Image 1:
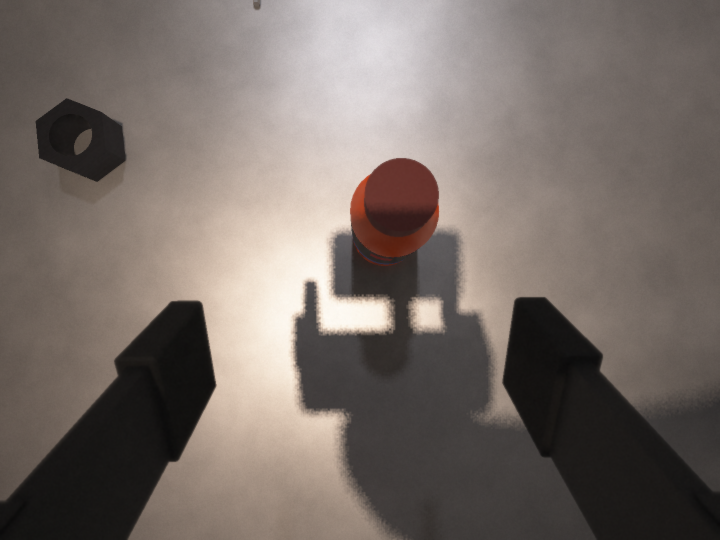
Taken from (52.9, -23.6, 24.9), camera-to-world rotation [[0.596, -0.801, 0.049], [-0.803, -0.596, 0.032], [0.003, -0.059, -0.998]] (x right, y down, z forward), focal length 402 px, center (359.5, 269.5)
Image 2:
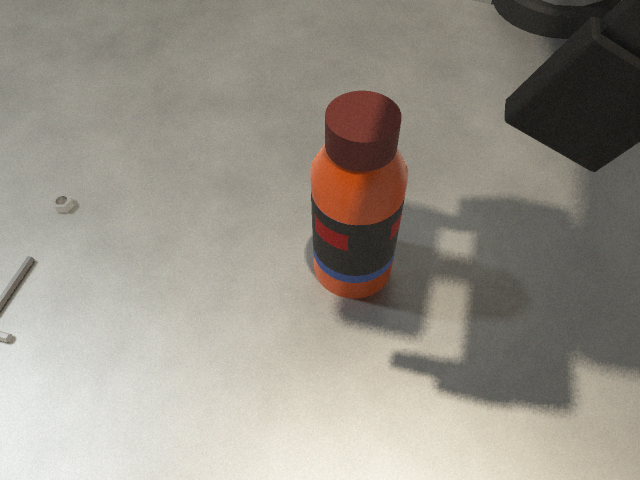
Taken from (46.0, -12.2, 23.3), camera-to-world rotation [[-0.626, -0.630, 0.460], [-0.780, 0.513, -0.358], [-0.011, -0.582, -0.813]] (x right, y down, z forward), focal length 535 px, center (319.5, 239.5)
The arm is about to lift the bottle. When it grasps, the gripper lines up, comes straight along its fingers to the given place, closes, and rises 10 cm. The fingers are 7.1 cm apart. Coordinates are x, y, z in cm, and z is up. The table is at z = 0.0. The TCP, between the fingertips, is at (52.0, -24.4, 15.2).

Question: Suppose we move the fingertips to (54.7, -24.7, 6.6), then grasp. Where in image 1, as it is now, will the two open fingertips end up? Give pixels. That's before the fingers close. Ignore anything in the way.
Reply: (321, 276) and (477, 275)

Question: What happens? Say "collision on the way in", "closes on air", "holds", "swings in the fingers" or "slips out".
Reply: slips out
